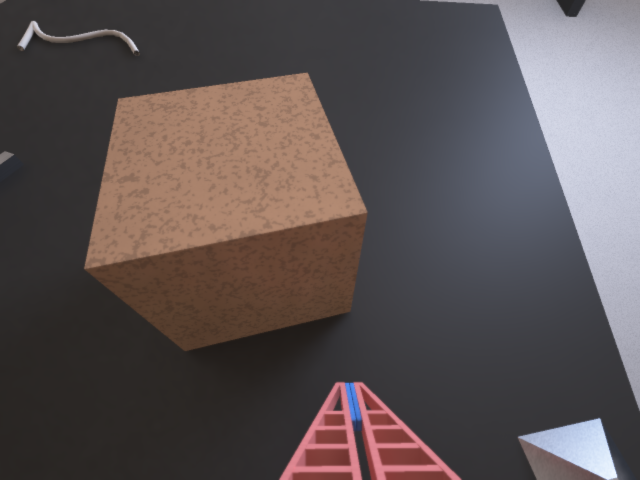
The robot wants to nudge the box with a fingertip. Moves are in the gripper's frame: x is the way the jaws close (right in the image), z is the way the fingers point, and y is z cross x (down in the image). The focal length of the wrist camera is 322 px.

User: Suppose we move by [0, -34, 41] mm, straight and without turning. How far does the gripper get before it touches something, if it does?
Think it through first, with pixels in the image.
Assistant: Path of the gripper's tip: [349, 387] to [342, 290]
Height above the table: 36 mm to 21 mm
After 46 mm, a finger hits the box at [332, 297].
Answer: About 46 mm

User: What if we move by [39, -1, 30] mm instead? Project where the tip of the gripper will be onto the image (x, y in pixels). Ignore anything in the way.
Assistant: [419, 357]

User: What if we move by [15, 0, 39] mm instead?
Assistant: [371, 354]

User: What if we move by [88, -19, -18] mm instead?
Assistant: [594, 354]

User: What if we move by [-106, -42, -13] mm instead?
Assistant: [71, 294]
